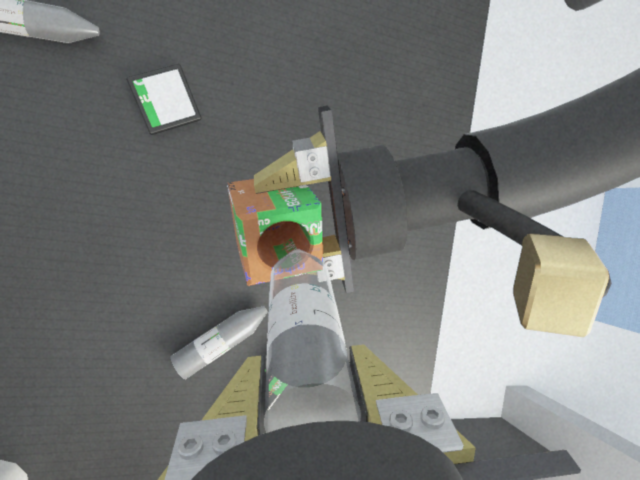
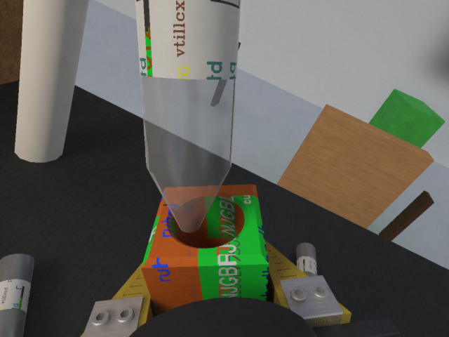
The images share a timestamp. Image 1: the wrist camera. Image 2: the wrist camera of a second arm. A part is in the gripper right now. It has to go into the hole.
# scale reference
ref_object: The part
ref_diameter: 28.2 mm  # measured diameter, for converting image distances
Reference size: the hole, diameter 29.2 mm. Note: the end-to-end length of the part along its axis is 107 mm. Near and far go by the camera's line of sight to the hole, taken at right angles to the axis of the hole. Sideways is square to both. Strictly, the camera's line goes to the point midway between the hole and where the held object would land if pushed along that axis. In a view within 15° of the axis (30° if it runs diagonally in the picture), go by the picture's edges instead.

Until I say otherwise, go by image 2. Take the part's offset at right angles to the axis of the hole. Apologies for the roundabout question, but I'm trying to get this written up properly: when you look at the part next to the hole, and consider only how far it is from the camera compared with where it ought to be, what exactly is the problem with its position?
It's too close to the camera
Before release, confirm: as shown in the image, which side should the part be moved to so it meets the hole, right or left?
Right
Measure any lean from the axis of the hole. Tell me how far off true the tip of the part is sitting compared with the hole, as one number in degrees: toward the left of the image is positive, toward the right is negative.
7°
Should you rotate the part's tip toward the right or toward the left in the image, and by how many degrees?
Toward the right, 7°
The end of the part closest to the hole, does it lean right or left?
It leans left.
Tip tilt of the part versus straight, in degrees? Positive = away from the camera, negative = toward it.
-11°
